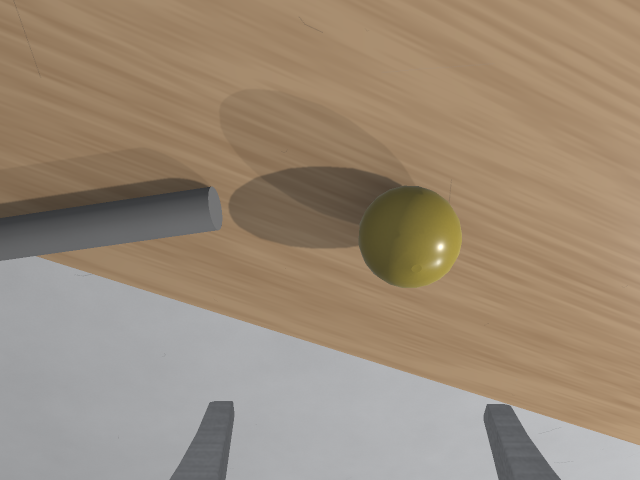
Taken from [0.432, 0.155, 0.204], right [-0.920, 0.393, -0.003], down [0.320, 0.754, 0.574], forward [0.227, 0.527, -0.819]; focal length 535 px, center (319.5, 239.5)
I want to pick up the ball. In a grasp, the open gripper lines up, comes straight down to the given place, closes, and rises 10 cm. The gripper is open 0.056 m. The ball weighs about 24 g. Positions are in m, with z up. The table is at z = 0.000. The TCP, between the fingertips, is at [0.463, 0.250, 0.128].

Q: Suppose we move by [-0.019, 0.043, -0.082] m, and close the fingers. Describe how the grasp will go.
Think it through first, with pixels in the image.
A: Open fingertips: [358, 283] and [505, 285]
Their height above the table: 0.046 m
Way in: clear.
Between the pads: nothing. They close 0.004 m short of it.
Answer: The fingers miss it, and close on air.
